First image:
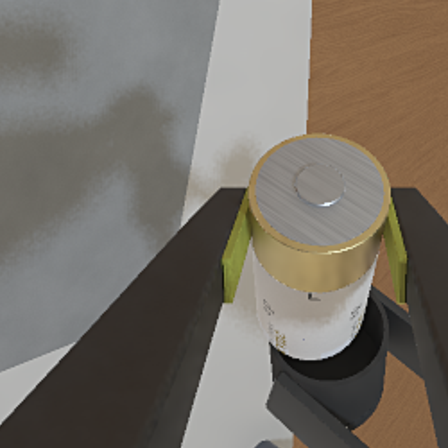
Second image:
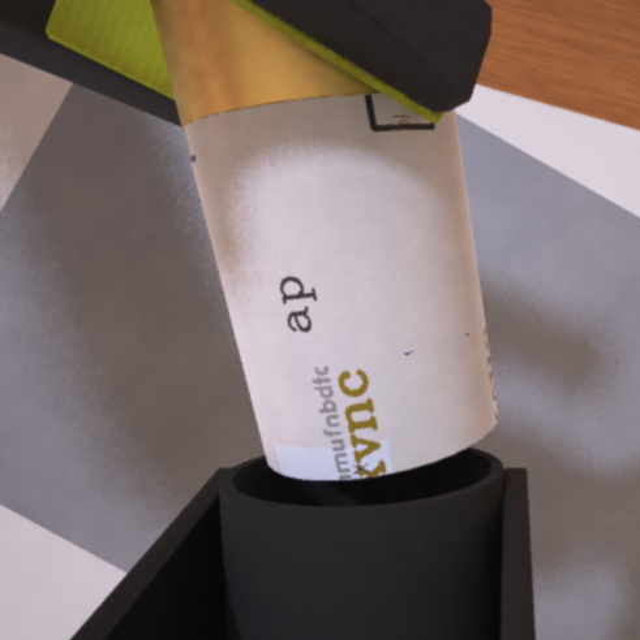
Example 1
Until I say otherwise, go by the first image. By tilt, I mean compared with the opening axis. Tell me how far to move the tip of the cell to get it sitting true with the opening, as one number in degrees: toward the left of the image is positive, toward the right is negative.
-3°

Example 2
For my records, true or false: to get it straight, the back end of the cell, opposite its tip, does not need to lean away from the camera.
False

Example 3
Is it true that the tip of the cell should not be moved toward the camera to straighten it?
No

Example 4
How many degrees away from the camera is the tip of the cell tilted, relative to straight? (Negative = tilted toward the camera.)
11°

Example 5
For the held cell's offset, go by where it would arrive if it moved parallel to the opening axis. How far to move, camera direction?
5 mm toward the camera.

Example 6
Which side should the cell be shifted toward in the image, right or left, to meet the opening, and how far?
Right, 5 mm
